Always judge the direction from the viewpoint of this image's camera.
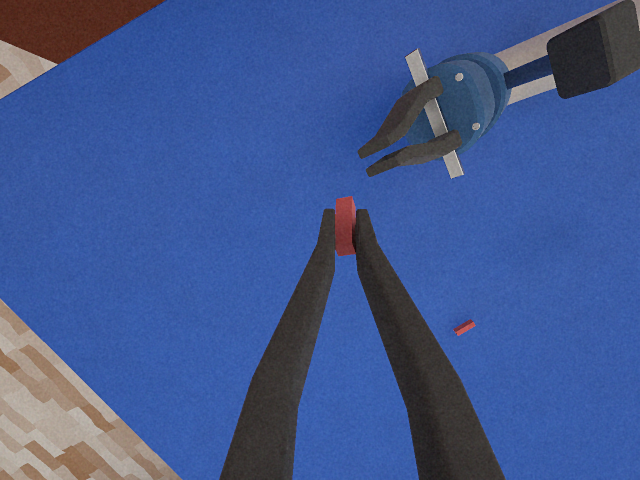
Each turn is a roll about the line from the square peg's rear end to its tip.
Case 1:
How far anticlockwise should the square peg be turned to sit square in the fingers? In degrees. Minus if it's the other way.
-16

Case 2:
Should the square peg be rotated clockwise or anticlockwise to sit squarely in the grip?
clockwise
